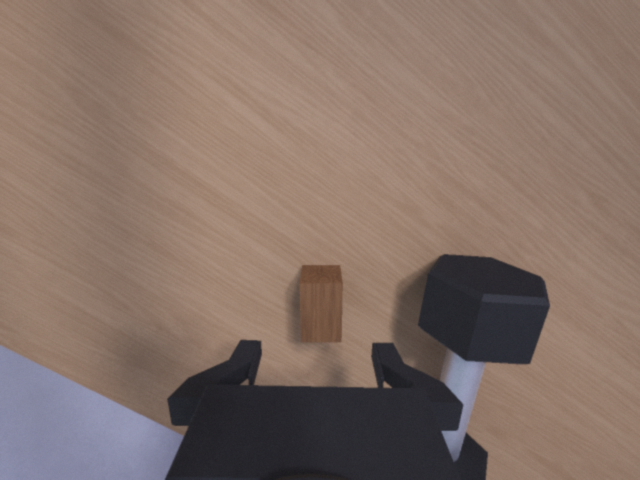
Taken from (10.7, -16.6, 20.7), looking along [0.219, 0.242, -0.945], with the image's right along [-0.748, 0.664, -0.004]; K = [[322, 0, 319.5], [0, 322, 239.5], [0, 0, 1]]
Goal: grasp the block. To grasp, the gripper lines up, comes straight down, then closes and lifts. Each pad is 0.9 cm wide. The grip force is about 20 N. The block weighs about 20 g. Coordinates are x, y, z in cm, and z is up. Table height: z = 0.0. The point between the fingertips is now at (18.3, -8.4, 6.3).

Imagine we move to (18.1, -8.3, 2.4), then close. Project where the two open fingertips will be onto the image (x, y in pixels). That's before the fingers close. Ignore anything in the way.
(274, 308) and (365, 310)

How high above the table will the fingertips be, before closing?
2.4 cm

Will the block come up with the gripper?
Yes

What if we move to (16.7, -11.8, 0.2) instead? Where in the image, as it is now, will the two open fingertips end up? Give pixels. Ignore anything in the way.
(258, 245) and (345, 247)

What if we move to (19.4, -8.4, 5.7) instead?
(250, 351) and (355, 353)
